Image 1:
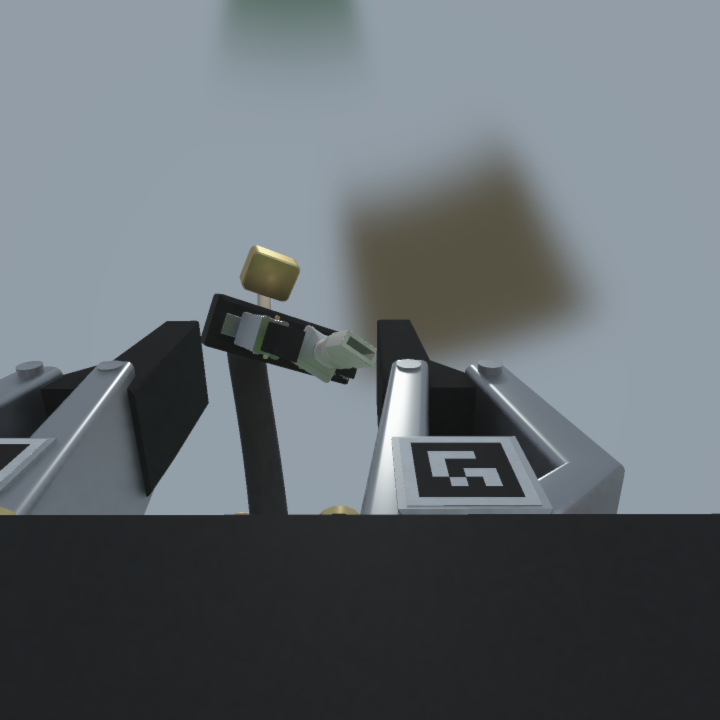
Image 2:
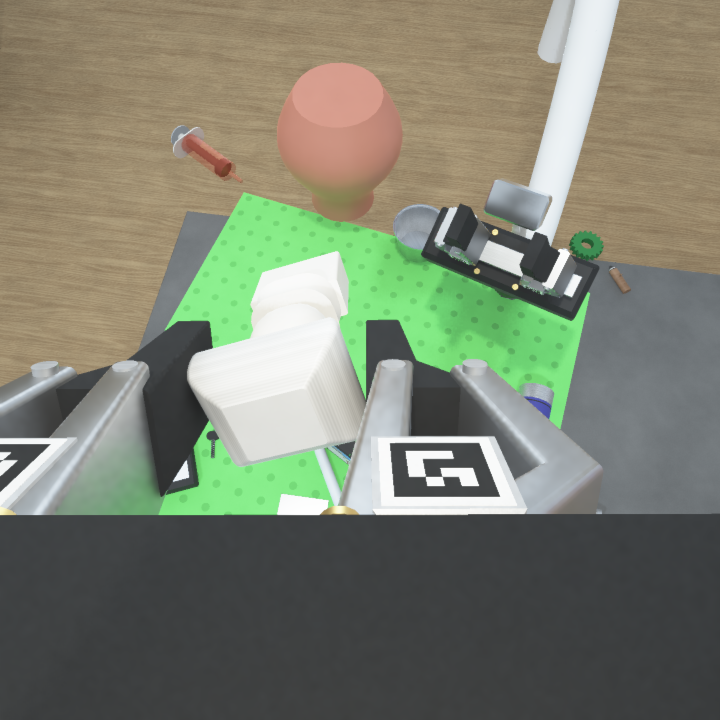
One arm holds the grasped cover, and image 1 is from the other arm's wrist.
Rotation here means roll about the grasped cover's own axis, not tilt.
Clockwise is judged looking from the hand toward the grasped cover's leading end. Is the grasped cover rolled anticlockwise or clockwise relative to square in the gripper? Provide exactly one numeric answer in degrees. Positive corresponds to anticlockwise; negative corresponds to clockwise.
16
